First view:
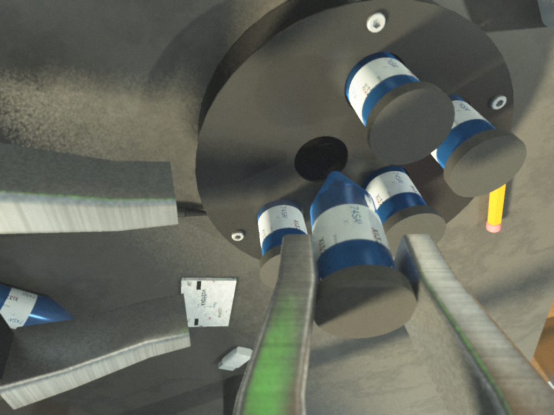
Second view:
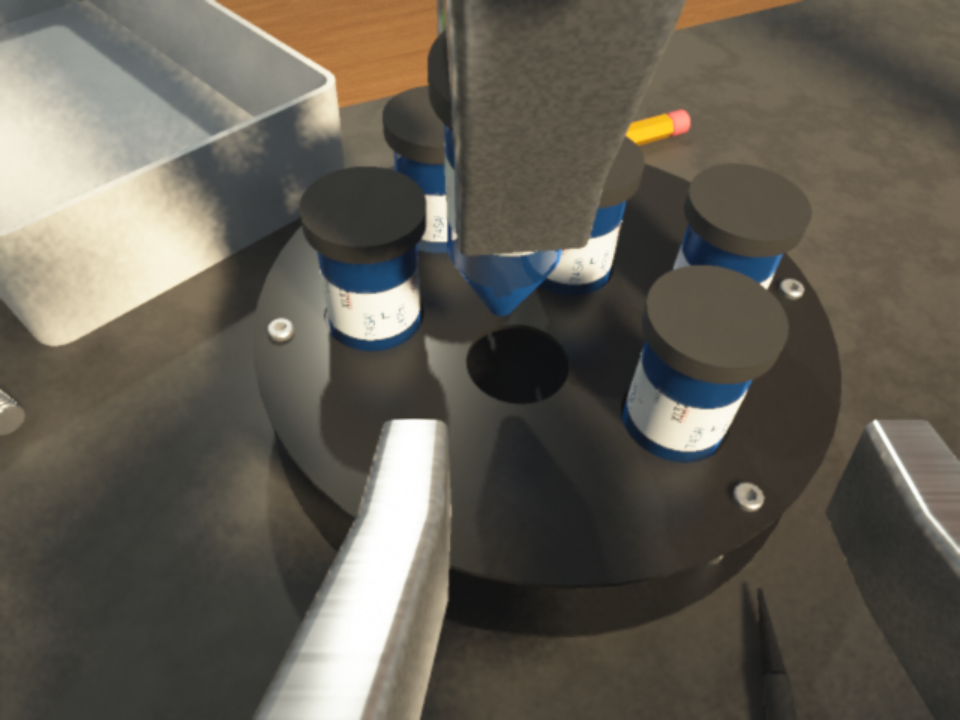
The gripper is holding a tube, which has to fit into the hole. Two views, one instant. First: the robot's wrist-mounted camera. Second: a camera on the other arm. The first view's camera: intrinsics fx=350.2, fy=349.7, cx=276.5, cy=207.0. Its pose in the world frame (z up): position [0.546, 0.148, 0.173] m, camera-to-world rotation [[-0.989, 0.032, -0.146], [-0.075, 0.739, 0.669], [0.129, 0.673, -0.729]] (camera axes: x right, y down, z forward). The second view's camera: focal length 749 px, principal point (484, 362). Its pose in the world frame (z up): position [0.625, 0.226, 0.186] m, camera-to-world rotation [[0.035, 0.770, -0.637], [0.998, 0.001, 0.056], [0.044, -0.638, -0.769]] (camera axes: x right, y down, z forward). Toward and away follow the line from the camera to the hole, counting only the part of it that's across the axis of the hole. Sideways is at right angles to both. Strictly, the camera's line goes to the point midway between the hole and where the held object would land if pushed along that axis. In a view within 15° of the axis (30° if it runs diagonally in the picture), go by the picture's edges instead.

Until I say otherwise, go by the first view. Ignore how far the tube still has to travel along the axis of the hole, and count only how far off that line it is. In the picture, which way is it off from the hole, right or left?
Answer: right

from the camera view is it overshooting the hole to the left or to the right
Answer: to the right

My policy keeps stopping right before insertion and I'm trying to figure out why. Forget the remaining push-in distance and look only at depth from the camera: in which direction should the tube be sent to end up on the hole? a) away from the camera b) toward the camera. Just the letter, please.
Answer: a

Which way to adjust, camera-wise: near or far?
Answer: Far.

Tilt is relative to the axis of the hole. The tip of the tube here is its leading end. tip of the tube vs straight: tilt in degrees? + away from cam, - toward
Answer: +4.7°

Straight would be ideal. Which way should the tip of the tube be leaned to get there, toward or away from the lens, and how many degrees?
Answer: Toward the lens, 4.7°

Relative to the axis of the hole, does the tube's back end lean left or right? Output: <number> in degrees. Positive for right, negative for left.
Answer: -6.1

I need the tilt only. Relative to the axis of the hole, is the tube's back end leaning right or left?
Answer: left
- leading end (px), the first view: (335, 177)
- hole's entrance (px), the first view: (321, 160)
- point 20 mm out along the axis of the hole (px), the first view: (331, 185)
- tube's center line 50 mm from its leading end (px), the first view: (353, 264)
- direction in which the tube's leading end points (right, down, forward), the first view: [0.00, -0.65, 0.76]
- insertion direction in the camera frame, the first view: [-0.13, -0.67, 0.73]
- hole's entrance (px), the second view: (517, 362)
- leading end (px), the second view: (500, 305)
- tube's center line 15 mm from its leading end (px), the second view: (503, 266)
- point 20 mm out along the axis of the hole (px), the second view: (524, 310)
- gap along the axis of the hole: 21 mm
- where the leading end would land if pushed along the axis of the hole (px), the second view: (495, 361)
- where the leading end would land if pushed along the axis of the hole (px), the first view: (324, 150)
